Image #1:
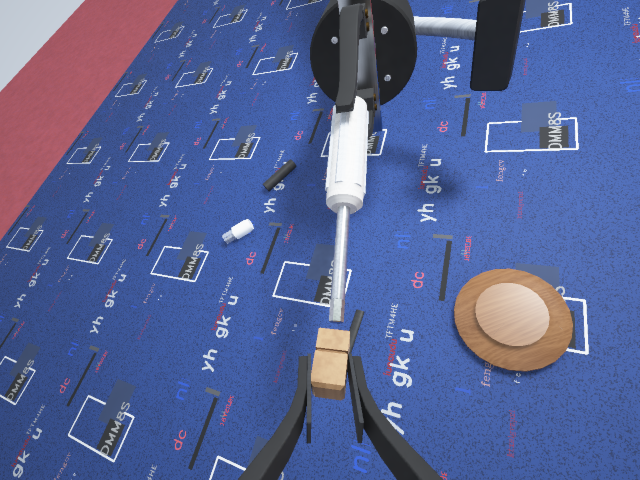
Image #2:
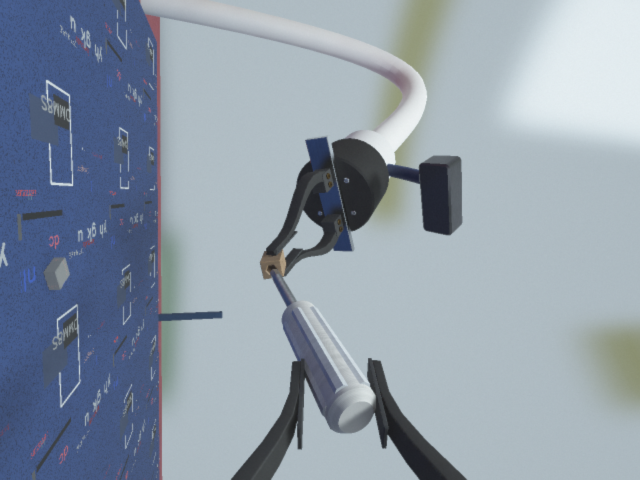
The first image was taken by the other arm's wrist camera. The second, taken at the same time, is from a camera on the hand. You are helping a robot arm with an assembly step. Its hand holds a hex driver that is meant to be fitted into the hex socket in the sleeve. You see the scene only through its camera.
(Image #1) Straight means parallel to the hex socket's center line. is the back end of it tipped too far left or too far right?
left
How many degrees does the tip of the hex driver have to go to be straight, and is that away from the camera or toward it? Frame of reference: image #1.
19°, toward the camera
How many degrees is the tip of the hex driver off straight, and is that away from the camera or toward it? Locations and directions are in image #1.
19°, away from the camera
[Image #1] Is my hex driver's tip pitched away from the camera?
Yes.
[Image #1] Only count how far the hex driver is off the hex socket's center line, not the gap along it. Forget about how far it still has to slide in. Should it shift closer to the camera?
No
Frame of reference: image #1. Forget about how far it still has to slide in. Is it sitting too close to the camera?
Yes
